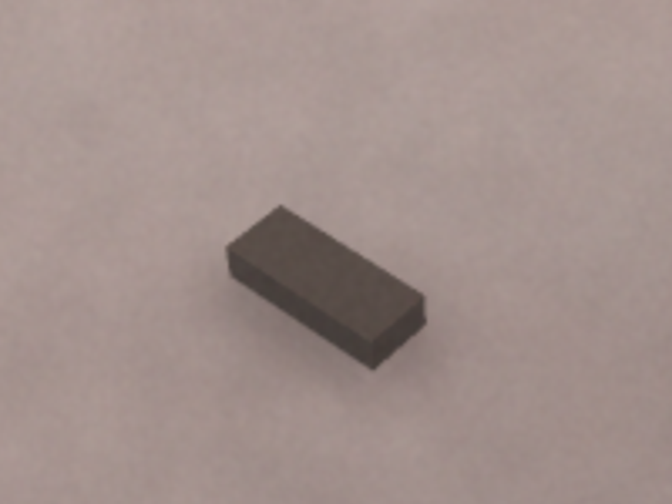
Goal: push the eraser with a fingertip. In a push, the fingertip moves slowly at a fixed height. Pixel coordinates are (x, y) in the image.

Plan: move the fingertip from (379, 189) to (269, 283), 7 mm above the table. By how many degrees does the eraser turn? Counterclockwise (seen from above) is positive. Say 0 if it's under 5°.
55
